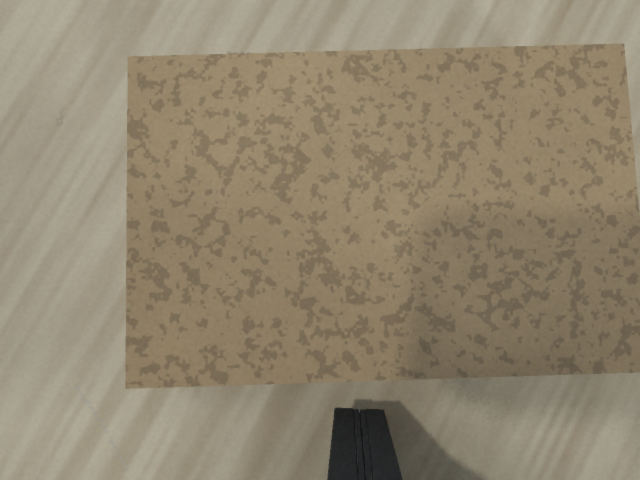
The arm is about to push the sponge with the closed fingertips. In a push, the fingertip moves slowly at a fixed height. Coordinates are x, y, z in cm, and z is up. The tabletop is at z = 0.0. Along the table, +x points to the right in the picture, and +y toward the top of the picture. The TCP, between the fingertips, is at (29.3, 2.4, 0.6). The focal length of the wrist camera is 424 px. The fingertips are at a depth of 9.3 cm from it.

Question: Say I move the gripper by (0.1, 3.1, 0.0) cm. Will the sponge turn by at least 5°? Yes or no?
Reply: No
